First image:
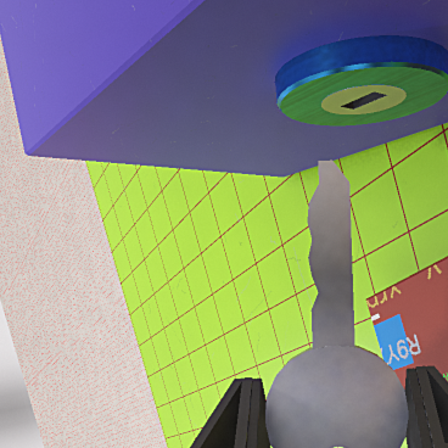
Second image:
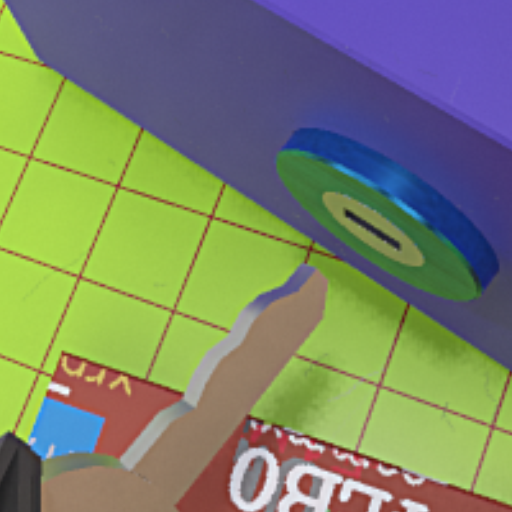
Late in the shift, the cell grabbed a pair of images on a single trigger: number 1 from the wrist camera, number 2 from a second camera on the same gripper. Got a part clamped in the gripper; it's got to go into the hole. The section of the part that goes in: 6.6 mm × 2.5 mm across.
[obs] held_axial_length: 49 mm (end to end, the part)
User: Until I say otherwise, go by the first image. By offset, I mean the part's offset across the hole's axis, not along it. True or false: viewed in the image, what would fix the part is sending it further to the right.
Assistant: True
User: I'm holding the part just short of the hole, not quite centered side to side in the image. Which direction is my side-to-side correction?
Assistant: Rightward.
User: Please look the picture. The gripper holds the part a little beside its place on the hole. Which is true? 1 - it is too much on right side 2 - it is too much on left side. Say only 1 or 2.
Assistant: 2
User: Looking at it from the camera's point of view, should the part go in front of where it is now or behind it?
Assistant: behind
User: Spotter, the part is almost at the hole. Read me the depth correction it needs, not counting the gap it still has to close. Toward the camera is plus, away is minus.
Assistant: -5 mm
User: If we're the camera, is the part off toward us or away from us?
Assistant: toward us
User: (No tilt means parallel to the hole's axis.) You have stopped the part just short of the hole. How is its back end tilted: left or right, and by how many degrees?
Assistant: Left, 2°
